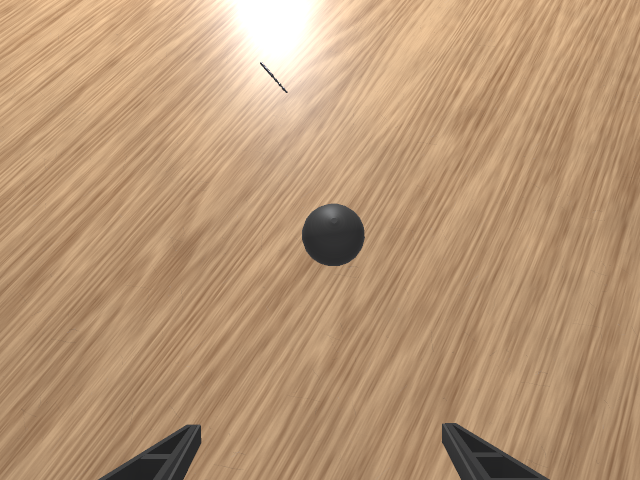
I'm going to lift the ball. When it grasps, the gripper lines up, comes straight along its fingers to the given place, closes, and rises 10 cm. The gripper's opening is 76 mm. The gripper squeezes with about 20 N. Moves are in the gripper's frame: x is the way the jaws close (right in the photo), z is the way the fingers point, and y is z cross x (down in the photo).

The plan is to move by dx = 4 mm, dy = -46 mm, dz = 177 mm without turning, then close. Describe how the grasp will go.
It's held firmly, and lifts cleanly.

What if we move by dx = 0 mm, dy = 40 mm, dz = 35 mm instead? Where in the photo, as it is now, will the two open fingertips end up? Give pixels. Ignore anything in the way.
[231, 471] and [411, 470]

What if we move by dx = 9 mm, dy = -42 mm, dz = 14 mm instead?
[235, 292] and [458, 291]

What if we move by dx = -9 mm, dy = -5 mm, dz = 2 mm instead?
[174, 415] and [411, 413]
